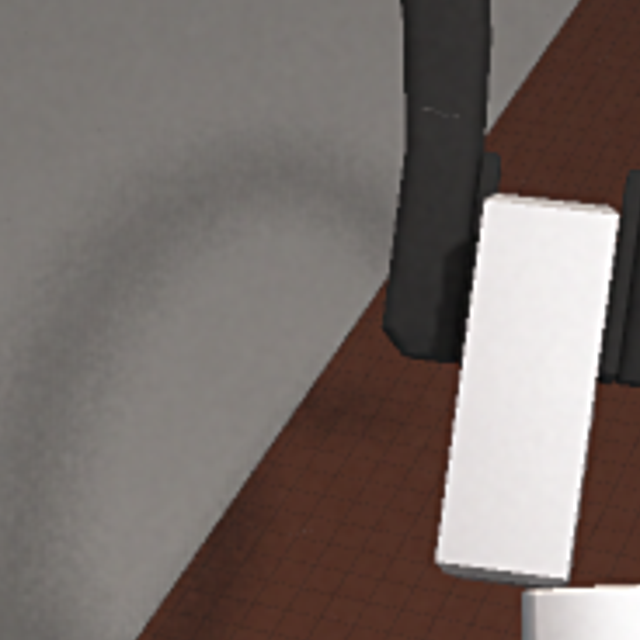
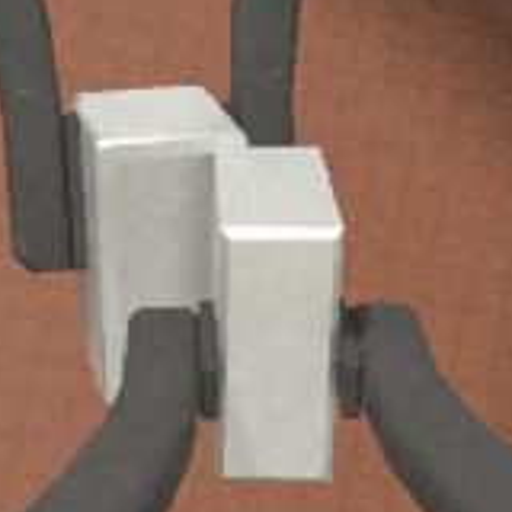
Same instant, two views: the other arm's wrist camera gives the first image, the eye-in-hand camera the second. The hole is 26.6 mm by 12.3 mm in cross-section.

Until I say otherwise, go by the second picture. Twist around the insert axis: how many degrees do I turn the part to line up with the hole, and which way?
2°, counterclockwise
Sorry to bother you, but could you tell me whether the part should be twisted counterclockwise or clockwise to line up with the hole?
Counterclockwise
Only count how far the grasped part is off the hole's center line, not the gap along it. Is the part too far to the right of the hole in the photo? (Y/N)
Y
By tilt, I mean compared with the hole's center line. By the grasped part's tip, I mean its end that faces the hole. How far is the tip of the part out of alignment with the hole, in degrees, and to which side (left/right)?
10 degrees, right
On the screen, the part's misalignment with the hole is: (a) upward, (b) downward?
(a) upward
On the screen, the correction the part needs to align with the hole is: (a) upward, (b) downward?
(b) downward
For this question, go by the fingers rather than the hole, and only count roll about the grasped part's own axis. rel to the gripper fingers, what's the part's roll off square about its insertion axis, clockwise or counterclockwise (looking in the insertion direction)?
clockwise
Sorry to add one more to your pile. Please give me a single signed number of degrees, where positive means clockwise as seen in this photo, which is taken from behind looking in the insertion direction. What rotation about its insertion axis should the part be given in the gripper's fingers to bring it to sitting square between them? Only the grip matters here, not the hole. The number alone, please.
-2
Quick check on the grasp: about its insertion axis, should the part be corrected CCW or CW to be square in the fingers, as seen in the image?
CCW
